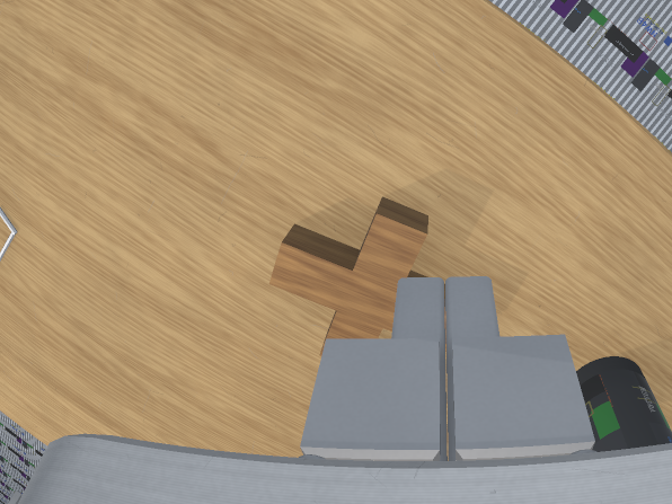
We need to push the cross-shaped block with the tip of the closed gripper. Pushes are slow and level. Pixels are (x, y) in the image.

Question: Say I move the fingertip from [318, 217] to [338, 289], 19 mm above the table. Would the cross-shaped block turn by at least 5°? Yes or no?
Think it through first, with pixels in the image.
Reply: In the image, it goes mostly down.
The center of mass is at [371, 288]. Projected to the push's height, it's at [369, 293].
The push's line passes left of the center of mass.
Pushing down, left of the center of mass, turns it counterclockwise.
Answer: Yes
